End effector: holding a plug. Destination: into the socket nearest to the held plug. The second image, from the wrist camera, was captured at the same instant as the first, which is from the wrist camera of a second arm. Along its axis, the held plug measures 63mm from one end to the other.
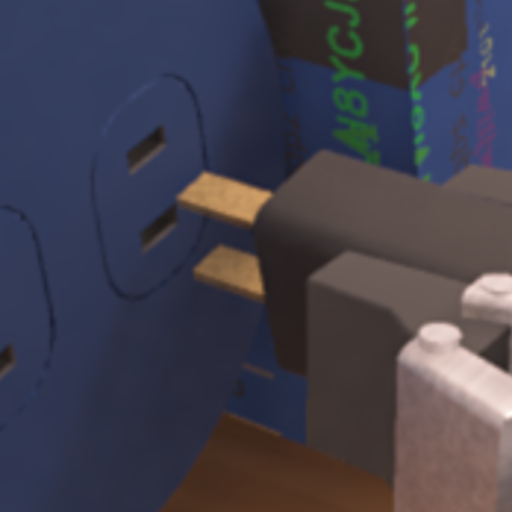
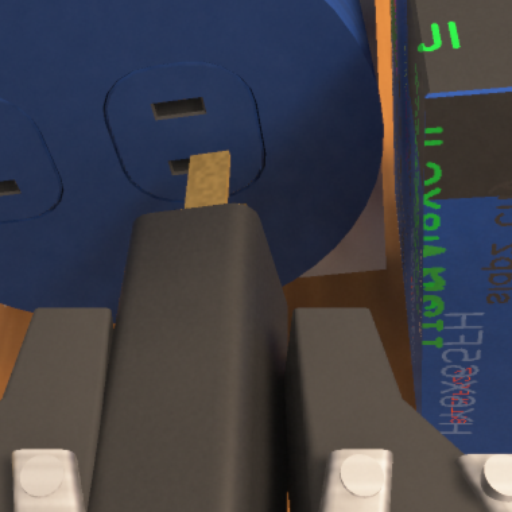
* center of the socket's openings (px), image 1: (153, 189)
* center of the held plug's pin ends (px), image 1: (197, 225)
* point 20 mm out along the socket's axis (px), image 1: (276, 223)
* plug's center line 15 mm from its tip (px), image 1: (285, 254)
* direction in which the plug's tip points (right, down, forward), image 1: [-0.85, -0.28, 0.45]
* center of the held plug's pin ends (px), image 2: (220, 181)
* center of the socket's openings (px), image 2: (186, 138)
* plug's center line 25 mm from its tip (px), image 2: (210, 306)
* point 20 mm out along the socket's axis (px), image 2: (182, 231)
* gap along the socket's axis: 3.2 mm
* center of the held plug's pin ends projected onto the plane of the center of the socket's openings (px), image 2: (220, 167)
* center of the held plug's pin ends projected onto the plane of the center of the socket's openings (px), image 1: (178, 220)
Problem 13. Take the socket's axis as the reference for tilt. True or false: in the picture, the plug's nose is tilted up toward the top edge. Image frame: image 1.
True
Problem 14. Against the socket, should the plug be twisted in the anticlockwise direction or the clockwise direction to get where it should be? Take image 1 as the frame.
clockwise
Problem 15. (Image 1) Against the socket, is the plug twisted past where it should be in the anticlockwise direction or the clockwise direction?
anticlockwise
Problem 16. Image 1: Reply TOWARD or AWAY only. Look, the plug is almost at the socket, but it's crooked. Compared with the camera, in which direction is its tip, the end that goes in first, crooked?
AWAY
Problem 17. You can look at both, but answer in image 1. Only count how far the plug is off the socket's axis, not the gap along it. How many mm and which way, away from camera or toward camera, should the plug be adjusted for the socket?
8.2 mm toward the camera.
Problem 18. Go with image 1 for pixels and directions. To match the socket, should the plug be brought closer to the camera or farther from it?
Closer
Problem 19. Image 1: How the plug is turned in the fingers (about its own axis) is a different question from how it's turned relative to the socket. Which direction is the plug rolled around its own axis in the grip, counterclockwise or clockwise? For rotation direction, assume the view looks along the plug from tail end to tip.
counterclockwise
